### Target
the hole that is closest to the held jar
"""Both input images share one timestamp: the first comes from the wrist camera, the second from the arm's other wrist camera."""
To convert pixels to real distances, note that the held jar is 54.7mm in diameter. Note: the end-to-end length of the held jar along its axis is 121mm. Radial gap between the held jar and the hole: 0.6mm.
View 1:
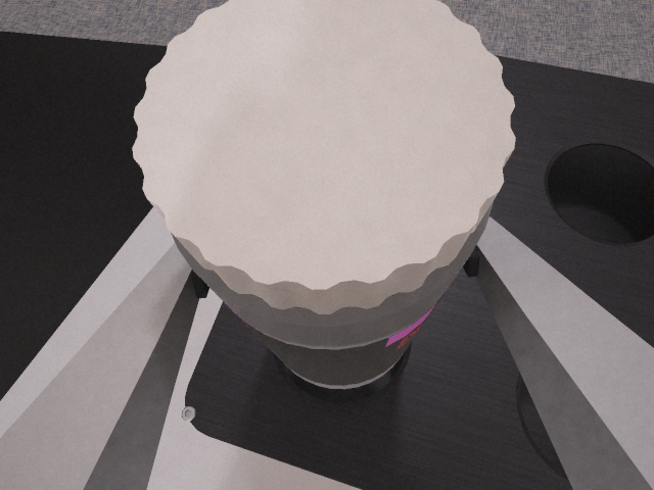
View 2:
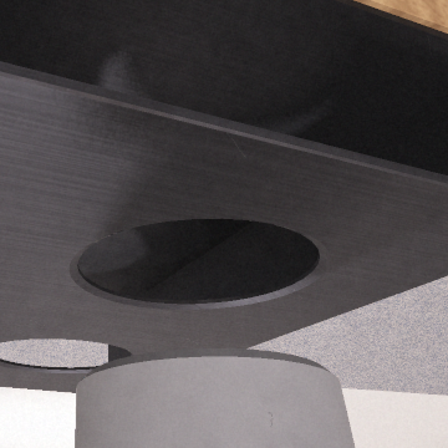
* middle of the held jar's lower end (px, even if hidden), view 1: (339, 314)
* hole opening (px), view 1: (340, 333)
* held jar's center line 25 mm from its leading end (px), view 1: (338, 296)
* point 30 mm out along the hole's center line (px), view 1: (339, 313)
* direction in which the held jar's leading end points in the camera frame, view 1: [0.05, 0.38, 0.93]
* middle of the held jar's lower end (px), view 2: (202, 381)
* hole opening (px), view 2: (195, 272)
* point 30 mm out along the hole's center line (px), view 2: (207, 411)
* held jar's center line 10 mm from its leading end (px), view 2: (207, 432)
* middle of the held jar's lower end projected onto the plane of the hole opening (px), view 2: (193, 275)
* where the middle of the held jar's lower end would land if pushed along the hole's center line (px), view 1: (340, 330)

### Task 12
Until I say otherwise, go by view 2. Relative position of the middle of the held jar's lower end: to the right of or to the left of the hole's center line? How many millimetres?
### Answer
0 mm

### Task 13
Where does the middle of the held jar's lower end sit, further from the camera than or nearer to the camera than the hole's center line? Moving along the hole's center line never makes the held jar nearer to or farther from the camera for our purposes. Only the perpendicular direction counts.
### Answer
further

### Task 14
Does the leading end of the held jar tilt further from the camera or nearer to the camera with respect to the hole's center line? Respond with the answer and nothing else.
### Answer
further

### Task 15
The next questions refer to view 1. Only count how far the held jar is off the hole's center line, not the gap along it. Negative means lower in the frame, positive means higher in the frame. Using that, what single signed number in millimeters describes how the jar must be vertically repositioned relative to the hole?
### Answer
-1 mm
